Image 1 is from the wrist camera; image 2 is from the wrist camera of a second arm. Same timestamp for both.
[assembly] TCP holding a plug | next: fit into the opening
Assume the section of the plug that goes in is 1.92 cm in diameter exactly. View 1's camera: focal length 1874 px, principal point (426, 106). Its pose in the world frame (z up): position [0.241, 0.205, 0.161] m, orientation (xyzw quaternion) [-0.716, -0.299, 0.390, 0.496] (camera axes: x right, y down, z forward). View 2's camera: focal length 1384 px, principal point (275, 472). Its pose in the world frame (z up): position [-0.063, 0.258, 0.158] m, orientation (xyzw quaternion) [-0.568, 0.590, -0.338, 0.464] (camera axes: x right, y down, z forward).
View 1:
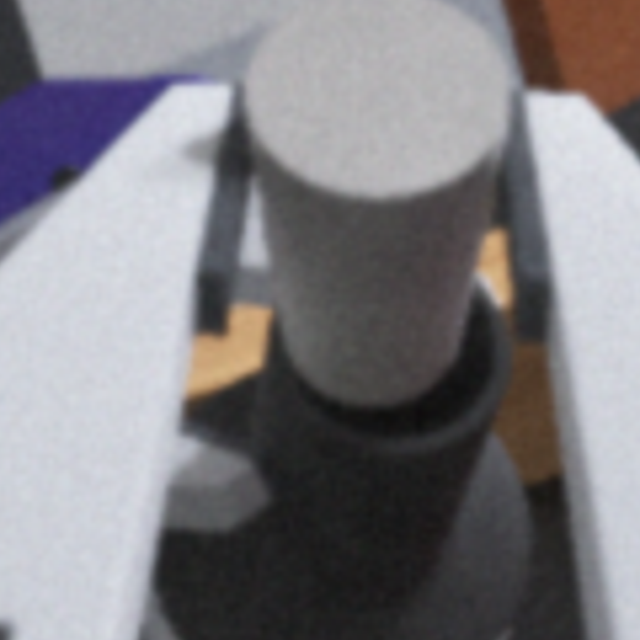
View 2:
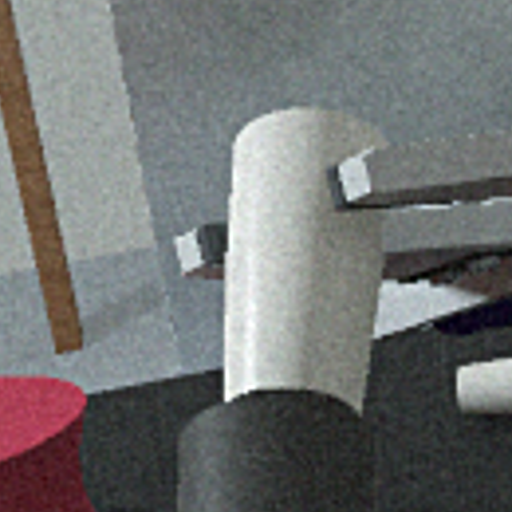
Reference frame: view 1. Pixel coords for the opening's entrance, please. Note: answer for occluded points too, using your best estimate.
(391, 342)
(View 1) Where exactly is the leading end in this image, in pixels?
(371, 328)
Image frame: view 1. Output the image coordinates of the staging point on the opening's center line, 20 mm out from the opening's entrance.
(423, 226)
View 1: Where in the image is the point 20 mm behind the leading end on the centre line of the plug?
(375, 206)
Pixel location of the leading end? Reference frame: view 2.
(292, 415)
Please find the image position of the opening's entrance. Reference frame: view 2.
(277, 440)
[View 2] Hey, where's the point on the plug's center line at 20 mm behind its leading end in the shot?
(304, 267)
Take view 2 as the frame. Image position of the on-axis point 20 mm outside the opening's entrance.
(278, 297)
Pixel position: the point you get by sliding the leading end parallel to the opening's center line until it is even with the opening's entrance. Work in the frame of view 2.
(292, 435)
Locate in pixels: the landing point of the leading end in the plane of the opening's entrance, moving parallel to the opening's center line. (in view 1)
(368, 342)
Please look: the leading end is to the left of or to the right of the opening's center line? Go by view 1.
Left
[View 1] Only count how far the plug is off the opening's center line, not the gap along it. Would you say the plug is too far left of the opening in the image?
Yes
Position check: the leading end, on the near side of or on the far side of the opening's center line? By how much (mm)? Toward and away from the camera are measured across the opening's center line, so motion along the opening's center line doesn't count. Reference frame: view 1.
0.6 mm to the near side
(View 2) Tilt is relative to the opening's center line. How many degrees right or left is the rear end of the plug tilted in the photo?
4.6° right.
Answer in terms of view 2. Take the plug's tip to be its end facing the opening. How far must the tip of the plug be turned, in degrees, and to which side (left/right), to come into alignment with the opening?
4.6 degrees, right
